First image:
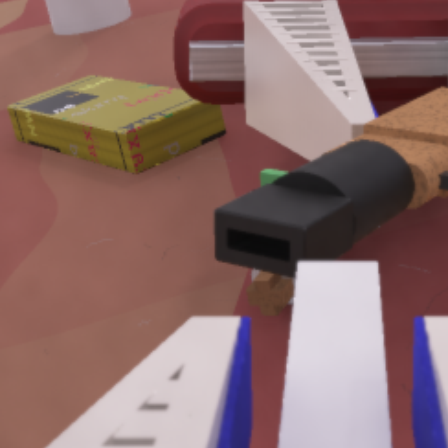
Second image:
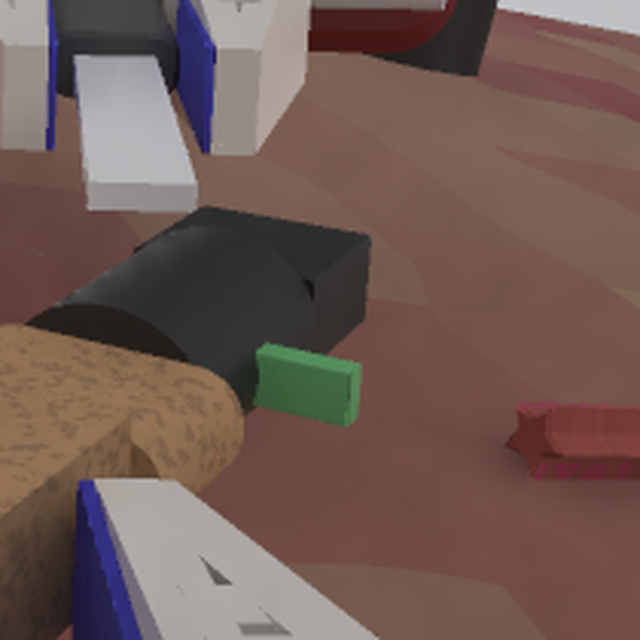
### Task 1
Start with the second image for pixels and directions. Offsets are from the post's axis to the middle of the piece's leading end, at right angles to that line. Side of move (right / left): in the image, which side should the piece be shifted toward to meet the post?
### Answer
Left

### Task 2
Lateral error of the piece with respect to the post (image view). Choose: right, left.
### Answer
Right

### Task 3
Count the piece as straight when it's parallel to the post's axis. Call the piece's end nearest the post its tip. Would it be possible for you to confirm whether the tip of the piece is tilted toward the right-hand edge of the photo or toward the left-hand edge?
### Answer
It is tilted toward the right-hand edge.

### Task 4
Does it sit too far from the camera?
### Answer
Yes.
